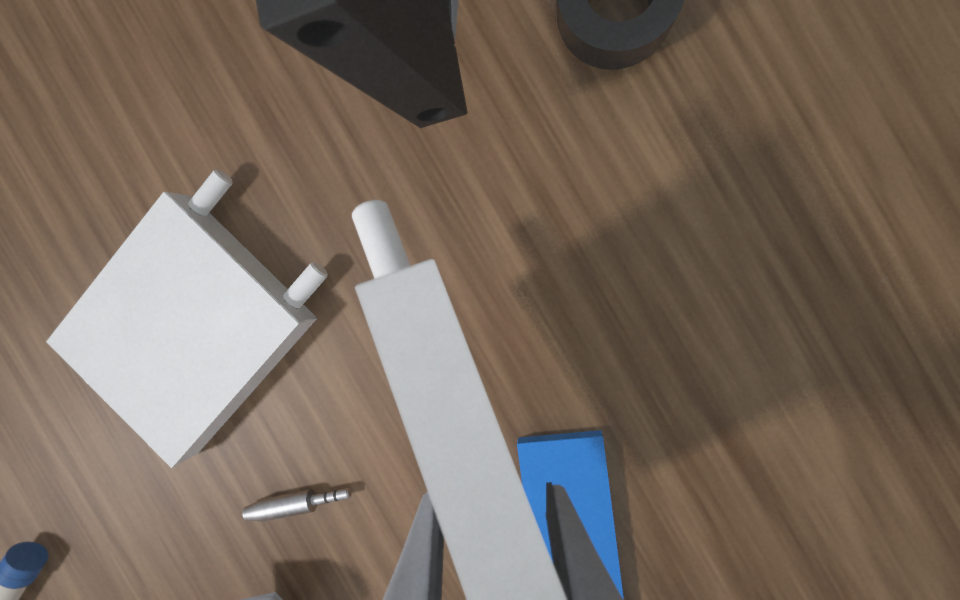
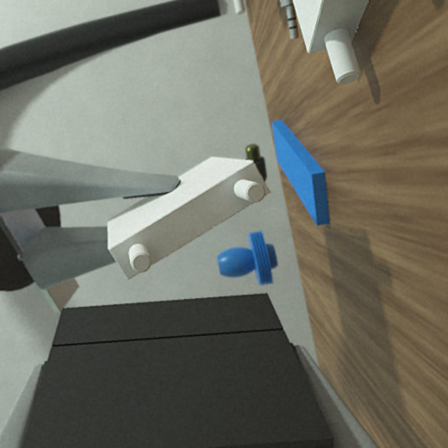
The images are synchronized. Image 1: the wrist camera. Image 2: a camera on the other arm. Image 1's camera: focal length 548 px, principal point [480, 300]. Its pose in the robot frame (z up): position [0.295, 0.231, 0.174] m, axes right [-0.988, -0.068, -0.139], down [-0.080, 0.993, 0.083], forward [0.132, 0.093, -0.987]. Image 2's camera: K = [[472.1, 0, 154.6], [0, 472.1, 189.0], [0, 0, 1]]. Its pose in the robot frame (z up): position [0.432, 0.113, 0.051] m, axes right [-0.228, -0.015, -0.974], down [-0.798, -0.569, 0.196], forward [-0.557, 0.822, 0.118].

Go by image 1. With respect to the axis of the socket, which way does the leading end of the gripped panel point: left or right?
Left
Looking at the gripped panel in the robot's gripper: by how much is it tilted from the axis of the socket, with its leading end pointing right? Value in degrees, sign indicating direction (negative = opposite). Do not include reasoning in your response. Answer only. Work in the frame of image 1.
-10
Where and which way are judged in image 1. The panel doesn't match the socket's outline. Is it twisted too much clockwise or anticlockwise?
clockwise
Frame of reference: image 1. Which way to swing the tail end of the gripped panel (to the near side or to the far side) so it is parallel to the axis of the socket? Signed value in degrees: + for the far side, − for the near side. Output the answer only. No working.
11
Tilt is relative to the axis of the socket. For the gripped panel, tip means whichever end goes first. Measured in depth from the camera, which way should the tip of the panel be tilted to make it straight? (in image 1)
Toward the camera
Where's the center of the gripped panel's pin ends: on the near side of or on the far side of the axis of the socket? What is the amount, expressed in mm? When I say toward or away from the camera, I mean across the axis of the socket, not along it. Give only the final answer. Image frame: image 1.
Far side, 18 mm
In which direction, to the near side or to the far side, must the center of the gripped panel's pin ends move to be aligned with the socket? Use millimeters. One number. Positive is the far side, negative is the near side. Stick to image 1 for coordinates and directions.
-18
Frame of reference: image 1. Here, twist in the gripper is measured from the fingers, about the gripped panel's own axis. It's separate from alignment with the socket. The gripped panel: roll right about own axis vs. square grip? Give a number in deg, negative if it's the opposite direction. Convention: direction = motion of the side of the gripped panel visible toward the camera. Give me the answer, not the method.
6
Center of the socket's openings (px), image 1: [389, 82]
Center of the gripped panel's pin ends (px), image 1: [379, 245]
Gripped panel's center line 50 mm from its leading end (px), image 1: [461, 466]
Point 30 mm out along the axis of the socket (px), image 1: [417, 238]
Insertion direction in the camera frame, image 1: [-0.18, -0.98, 0.01]
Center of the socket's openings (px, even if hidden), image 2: [166, 319]
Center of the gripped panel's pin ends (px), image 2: [198, 227]
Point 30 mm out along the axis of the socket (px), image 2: [162, 267]
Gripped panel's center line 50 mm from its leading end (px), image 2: [176, 208]
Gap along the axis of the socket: 28 mm
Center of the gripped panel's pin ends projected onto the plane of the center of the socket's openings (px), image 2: [210, 269]
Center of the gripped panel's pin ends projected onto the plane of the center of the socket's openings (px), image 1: [357, 121]
